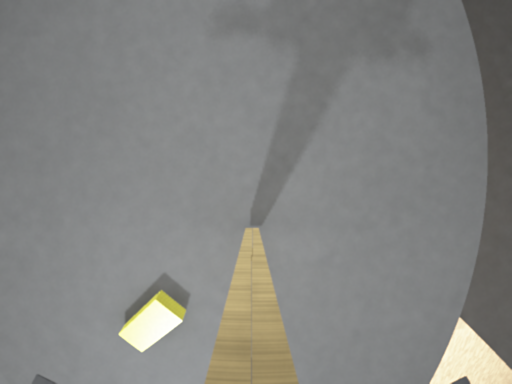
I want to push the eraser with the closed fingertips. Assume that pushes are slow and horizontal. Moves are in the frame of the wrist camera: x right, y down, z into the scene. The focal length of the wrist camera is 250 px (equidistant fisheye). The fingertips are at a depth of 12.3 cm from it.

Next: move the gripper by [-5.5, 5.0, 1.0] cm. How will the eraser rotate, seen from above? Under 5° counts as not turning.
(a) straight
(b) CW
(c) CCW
a

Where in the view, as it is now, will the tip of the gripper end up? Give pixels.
[161, 308]
